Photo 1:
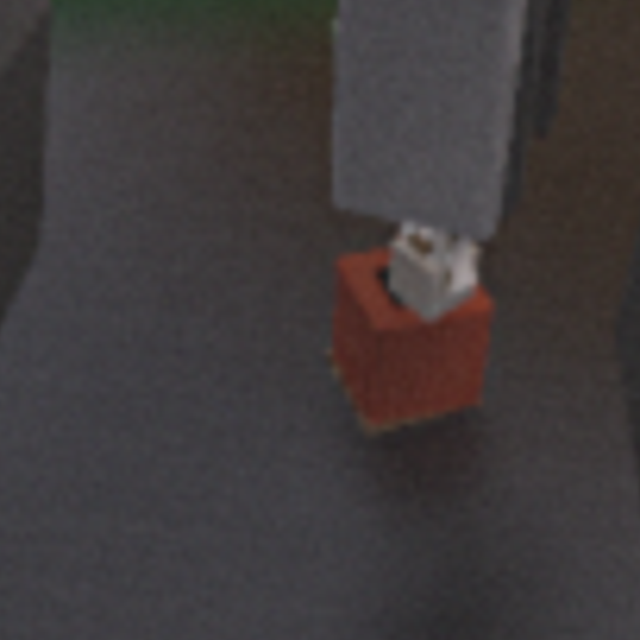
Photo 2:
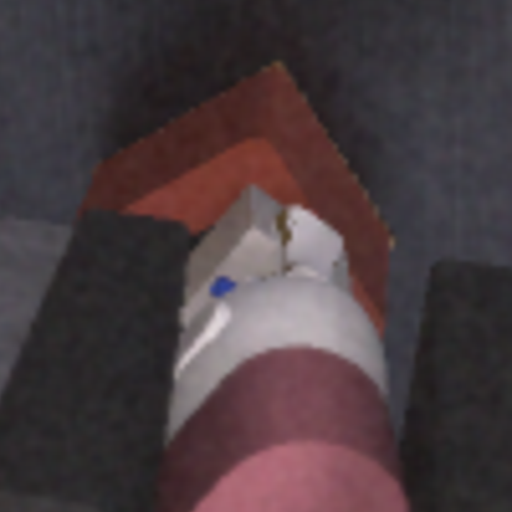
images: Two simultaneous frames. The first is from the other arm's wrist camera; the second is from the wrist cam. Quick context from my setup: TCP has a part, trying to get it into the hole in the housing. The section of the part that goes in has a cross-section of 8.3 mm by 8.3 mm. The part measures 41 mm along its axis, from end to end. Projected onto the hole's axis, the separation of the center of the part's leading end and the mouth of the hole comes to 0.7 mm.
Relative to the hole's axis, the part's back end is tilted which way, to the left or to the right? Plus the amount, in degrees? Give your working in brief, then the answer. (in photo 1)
Tip at [431, 293]
10 mm back along its center line: [436, 237]
If it were straight, that would be at [437, 233]
The difference has a component of 0.7 px to the left
At about 7.52 px/mm, that's 0.7 / 7.52 = 0.1 mm
Its back end leans asin(0.1 / 10) = 1° that way, so its tip points to the right
So: Left, 1°

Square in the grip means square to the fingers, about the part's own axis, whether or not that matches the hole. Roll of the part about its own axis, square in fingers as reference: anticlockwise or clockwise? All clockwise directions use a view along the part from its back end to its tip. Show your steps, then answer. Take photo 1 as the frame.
Across its tip, its midline runs from [412, 278] to [450, 309]
Square in the fingers, that would run from [403, 286] to [458, 300]
So it's rolled about 31° clockwise
So: Clockwise

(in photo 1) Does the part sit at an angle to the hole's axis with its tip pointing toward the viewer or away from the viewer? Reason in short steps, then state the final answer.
If it were straight, the part would be seen about 53° from end-on
It's seen about 48° from end-on
Its back end leans 53 - 48 = 5° toward the viewer, so its tip points away from the viewer
So: Away

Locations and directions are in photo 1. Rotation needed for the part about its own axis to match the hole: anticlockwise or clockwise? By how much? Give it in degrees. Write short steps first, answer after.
Across its tip, its midline runs from [412, 278] to [450, 309]
Matched to the hole, that would run from [420, 275] to [441, 312]
So it's rolled about 20° anticlockwise
So: Clockwise, 20°

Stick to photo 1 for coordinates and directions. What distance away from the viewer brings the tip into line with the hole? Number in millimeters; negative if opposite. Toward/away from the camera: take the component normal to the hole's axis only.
3.0
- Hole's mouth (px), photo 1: [414, 283]
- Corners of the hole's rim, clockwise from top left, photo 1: [371, 269], [431, 259], [457, 296], [395, 308]
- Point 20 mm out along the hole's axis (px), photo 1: [426, 160]
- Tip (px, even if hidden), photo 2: [260, 259]
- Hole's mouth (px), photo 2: [222, 291]
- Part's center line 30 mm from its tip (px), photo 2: [273, 463]
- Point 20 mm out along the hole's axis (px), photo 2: [191, 419]
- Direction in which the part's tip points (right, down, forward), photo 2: [-0.02, -0.37, 0.93]
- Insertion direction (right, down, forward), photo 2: [0.08, -0.37, 0.92]
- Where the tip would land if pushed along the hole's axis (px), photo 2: [261, 256]
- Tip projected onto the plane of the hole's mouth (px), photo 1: [430, 298]
